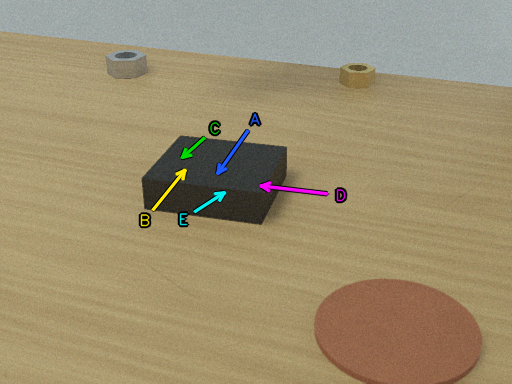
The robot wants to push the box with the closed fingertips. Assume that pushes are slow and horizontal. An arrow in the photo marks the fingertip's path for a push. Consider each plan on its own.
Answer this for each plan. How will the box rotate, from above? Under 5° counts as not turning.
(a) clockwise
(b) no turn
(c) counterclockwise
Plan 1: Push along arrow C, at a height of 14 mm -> c
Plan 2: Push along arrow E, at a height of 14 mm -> c
